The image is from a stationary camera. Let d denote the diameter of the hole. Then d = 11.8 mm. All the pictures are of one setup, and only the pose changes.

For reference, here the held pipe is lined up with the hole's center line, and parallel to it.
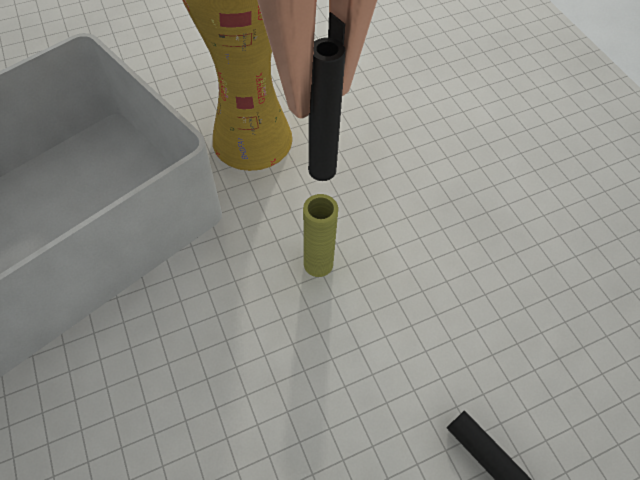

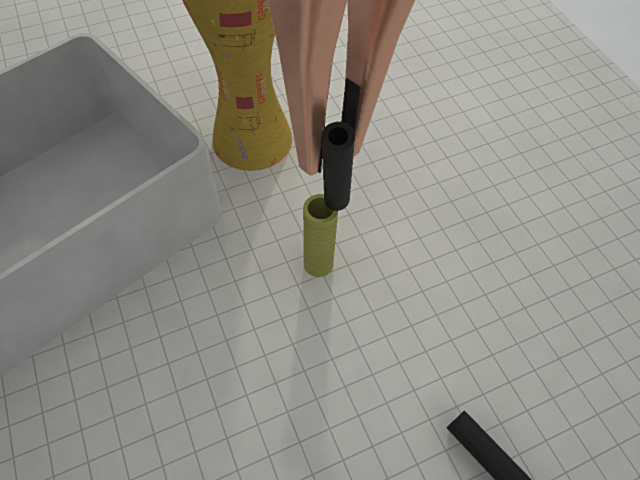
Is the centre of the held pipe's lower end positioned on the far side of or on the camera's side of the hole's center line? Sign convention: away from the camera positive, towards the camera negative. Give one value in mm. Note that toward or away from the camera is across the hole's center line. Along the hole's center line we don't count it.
3.1
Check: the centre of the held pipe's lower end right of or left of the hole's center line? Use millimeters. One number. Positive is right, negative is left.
6.9
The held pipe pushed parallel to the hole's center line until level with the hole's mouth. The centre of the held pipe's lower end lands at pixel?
x=336, y=203

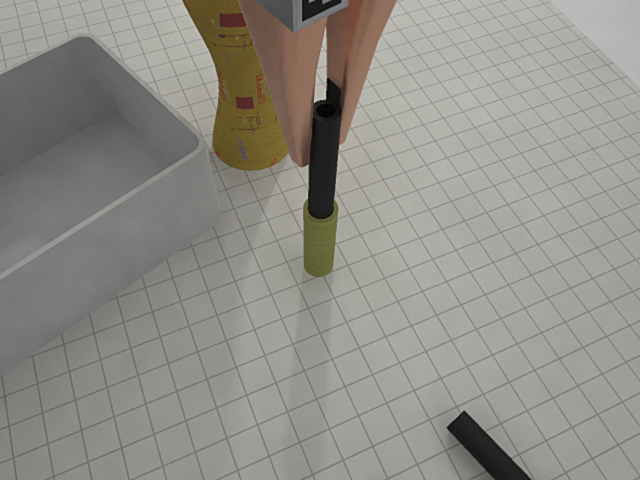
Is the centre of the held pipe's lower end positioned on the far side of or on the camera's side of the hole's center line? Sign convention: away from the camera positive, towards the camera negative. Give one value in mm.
-0.1
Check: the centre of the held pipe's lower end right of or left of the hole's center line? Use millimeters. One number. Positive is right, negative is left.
0.0
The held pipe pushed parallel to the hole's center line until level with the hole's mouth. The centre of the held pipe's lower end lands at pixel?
x=320, y=208

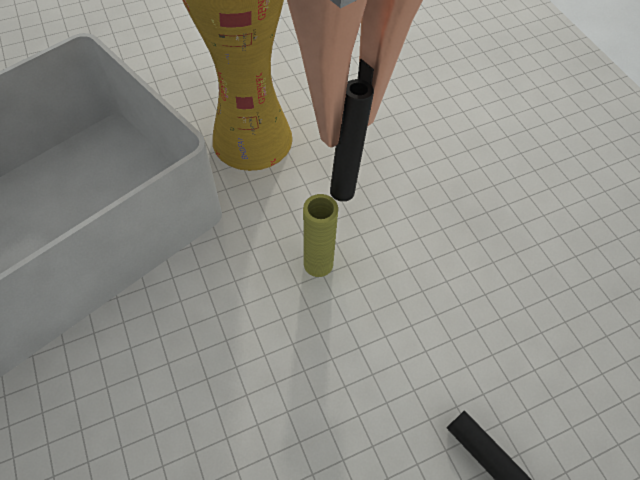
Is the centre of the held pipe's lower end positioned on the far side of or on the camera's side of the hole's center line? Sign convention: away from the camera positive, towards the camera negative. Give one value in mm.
9.5
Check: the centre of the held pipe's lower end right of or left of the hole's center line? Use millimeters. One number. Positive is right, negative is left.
9.1
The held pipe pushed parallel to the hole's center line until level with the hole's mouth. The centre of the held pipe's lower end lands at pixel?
x=342, y=192

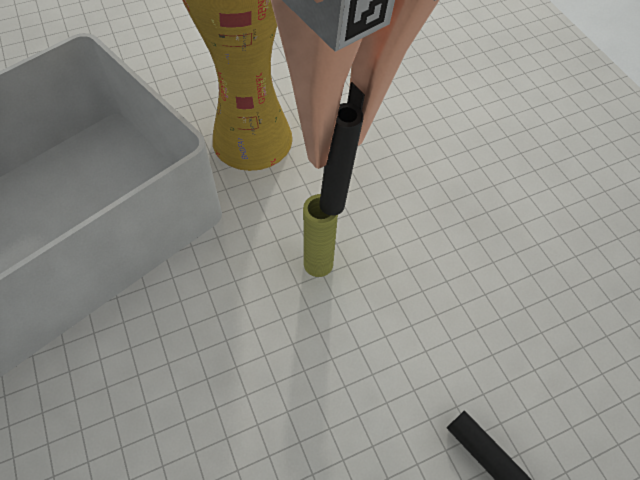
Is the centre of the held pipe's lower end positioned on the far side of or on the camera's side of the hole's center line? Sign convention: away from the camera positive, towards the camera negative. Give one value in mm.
0.7
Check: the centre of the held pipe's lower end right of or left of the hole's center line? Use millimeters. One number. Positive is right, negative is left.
4.9
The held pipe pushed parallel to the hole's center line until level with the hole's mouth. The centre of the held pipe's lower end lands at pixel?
x=331, y=207

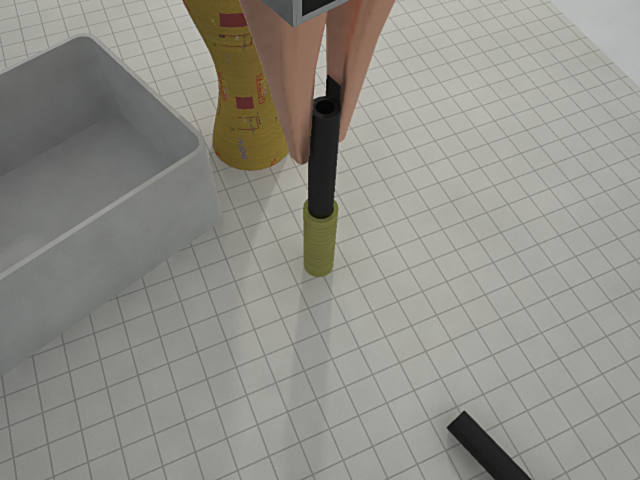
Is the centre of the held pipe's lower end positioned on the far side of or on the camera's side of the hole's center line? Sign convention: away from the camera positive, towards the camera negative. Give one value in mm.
0.0
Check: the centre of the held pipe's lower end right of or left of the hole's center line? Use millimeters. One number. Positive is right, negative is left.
-0.1
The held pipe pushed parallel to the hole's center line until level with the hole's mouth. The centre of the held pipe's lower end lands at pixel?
x=320, y=208
